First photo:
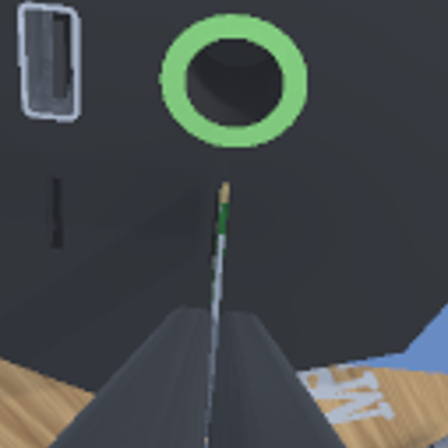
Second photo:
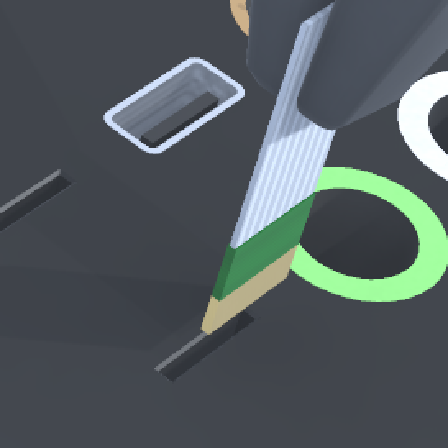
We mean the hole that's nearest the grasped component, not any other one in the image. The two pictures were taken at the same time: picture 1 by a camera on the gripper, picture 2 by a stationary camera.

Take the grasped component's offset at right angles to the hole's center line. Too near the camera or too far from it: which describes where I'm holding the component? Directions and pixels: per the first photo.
Too near the camera.
